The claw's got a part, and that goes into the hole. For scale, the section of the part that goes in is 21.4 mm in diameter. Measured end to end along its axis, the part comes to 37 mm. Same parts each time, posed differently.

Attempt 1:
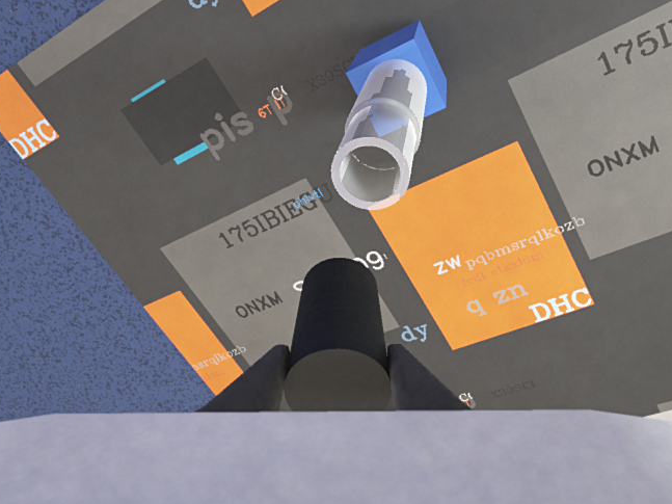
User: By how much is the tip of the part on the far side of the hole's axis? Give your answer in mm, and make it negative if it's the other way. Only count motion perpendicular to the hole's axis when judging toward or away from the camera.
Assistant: 5.1

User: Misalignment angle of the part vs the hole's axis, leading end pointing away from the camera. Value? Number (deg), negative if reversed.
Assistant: 3
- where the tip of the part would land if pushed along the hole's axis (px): (369, 187)
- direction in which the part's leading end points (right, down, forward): [0.00, -0.46, 0.89]

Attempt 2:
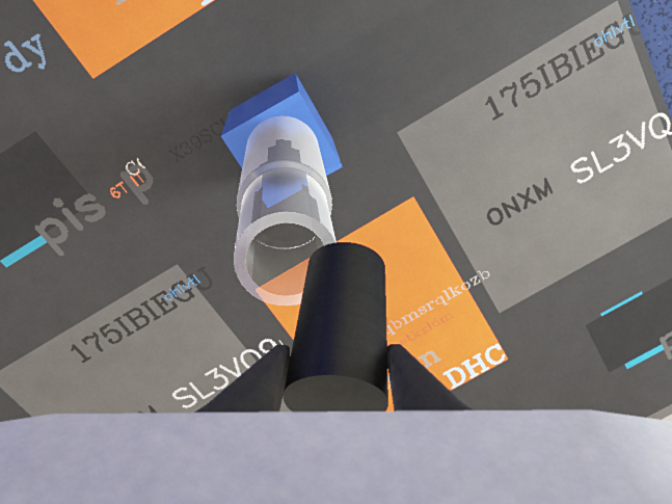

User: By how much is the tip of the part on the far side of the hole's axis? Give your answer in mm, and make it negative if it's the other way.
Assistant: -0.3

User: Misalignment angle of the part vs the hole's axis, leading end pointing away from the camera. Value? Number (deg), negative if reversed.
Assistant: -23
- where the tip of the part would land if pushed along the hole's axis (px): (342, 251)
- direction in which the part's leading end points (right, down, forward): [0.06, -0.71, 0.70]

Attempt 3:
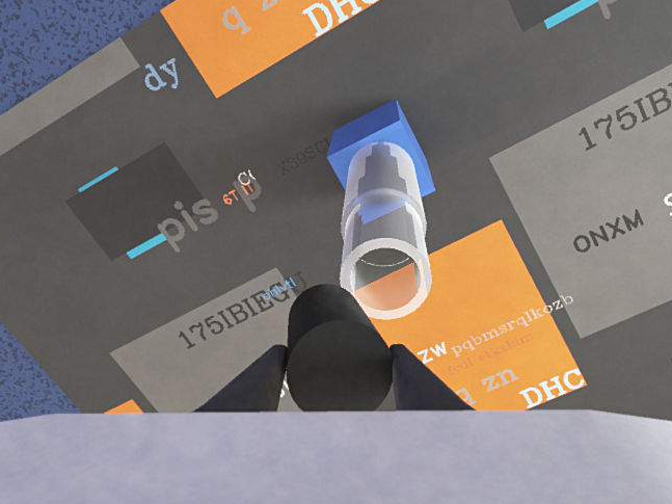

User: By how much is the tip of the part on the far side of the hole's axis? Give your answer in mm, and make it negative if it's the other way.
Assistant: -0.1

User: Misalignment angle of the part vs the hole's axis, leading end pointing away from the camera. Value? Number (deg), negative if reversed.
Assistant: 15
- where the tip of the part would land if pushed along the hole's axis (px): (331, 276)
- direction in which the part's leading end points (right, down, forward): [-0.13, -0.11, 0.99]

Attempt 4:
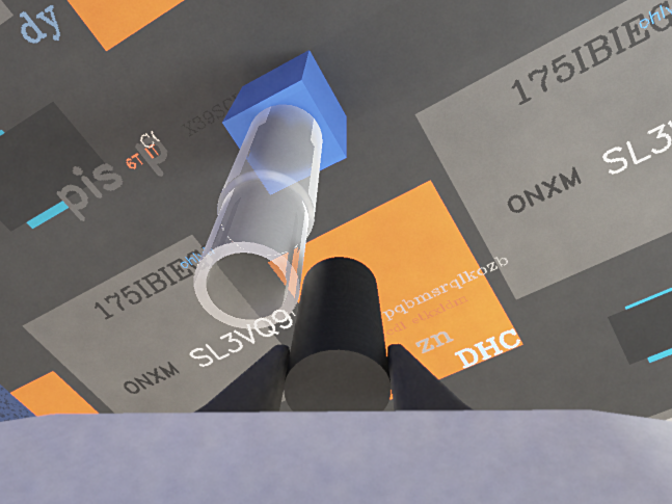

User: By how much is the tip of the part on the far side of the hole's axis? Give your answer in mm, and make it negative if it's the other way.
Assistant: -4.5

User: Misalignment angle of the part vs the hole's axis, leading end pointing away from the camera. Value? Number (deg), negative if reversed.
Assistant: 0
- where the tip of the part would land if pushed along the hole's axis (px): (339, 285)
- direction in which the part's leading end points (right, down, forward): [0.00, -0.47, 0.88]
